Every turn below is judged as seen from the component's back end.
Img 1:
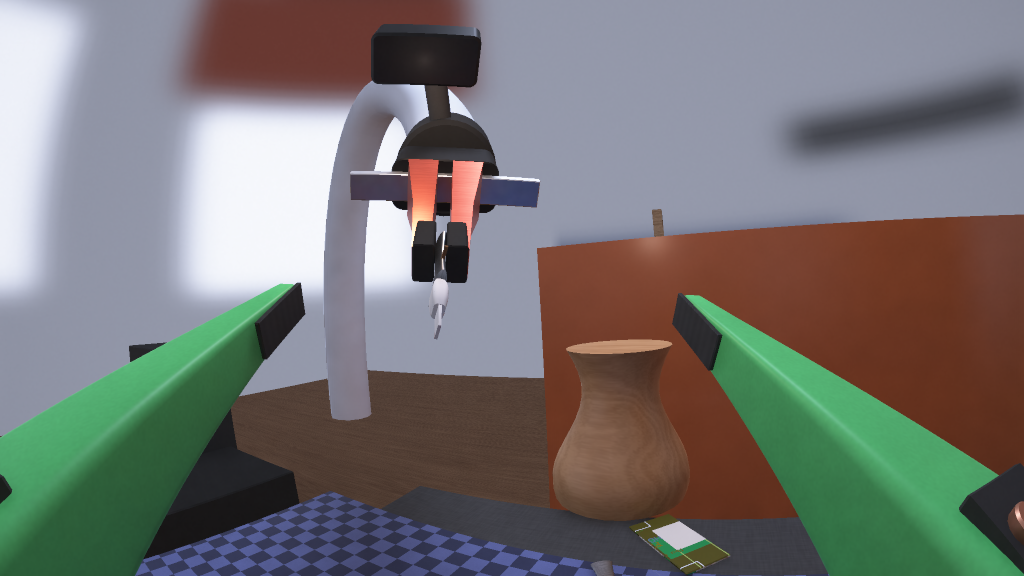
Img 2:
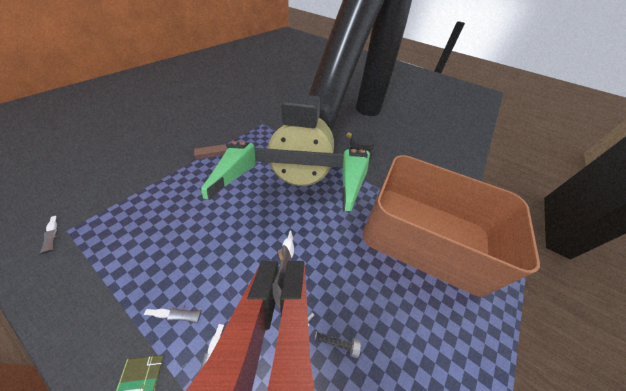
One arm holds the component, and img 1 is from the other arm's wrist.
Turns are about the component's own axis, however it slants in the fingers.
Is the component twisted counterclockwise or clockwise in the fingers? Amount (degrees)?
counterclockwise, 12°
